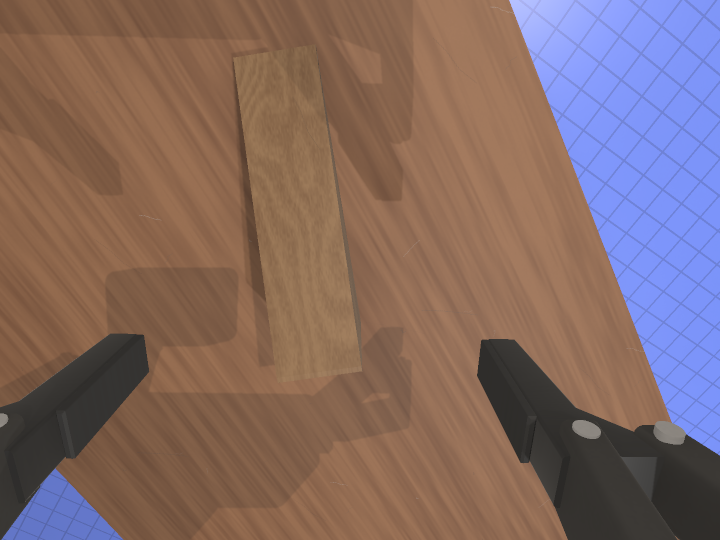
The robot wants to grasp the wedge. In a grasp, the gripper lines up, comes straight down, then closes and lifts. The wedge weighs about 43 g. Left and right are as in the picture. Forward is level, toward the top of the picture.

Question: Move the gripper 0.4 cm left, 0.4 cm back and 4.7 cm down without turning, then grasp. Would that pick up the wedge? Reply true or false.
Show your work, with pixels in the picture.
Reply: Open fingertips: (195, 302) and (433, 305)
Their height above the table: 2.0 cm
Way in: clear.
The fingers overlap it by 1.9 cm from their tips.
Width at the pads: 3.1 cm
Once gripped, the pads press on it about 10° from head-on.
Weight: about 43 g
Center of mass: (307, 249), 2.0 cm horizontally from the middle of where it's gripped
The pads can hold that.
Answer: true
